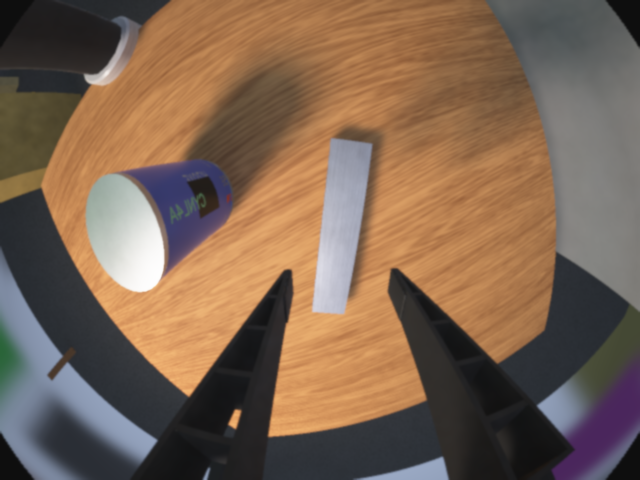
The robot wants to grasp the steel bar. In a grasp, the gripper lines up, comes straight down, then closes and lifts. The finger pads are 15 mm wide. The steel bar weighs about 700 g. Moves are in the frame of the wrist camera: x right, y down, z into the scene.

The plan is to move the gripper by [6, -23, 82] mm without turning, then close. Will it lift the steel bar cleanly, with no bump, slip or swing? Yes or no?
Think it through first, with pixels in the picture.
Open fingertips: [310, 239] and [369, 239]
Their height above the table: 12 mm
Way in: clear.
The fingers overlap it by 5 mm from their tips.
Width at the pads: 34 mm
Once gripped, the pads press on it about 5° from head-on.
Weight: about 700 g
Center of mass: [338, 234], 3 mm horizontally from the middle of where it's gripped
The pads can hold that.
Answer: Yes

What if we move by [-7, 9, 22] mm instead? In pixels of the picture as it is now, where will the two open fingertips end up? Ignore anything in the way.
[286, 289] and [368, 289]

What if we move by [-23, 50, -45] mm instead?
[233, 407] and [356, 414]

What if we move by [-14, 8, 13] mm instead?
[272, 290] and [358, 291]

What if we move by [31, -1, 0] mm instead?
[350, 279] and [438, 275]
